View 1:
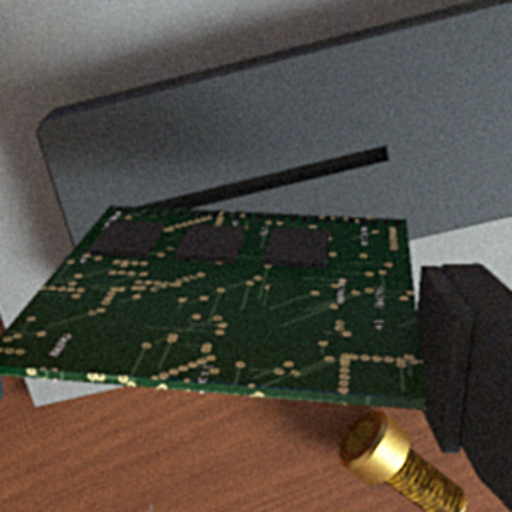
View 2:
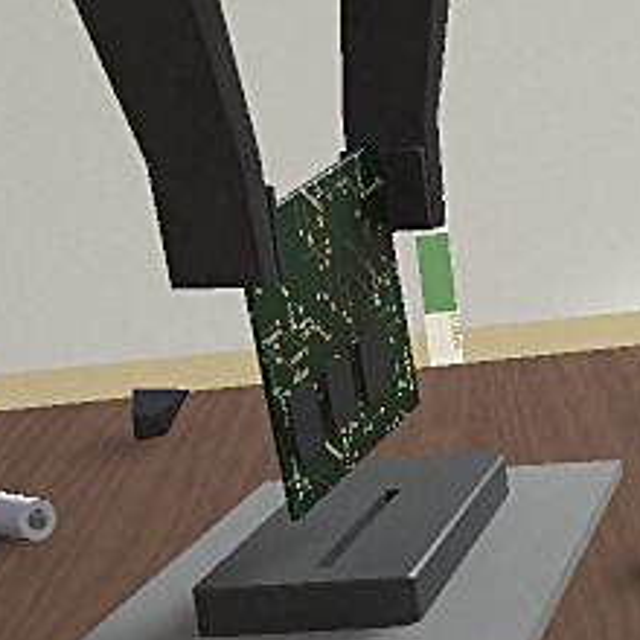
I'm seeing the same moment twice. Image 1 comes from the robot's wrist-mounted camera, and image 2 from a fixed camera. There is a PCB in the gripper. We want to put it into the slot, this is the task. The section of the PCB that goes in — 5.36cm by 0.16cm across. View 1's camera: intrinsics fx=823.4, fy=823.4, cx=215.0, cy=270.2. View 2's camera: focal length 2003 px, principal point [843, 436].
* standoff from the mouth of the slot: 1.4 cm
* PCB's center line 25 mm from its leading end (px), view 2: [338, 343]
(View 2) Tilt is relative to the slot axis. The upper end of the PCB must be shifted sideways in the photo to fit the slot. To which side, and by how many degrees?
Right, 3°
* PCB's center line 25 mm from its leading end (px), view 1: [233, 273]
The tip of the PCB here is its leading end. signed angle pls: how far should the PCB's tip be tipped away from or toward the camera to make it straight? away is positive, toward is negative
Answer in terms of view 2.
-11°
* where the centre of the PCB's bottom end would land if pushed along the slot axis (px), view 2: [367, 525]
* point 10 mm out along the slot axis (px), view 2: [353, 477]
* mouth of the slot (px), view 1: [248, 187]
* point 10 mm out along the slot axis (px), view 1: [251, 201]
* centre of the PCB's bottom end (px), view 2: [359, 459]
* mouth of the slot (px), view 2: [360, 526]
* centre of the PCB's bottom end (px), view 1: [254, 215]
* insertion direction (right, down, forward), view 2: [0.07, 0.97, 0.24]
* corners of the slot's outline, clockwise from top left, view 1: [109, 212], [386, 144], [389, 160], [114, 227]
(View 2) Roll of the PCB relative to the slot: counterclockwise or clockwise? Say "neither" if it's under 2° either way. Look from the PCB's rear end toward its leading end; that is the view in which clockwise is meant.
clockwise
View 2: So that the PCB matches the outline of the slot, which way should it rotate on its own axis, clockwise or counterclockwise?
counterclockwise
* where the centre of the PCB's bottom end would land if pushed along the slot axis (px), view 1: [250, 194]
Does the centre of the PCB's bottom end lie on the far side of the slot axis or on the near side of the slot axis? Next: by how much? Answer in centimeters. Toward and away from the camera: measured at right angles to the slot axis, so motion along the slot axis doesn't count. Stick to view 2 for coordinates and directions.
0.1 cm to the near side
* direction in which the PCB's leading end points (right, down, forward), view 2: [0.06, 0.91, 0.42]
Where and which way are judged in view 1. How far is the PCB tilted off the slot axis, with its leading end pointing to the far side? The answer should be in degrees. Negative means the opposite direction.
-1
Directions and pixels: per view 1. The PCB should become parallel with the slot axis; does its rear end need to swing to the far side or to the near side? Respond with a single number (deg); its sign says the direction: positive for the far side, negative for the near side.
-1
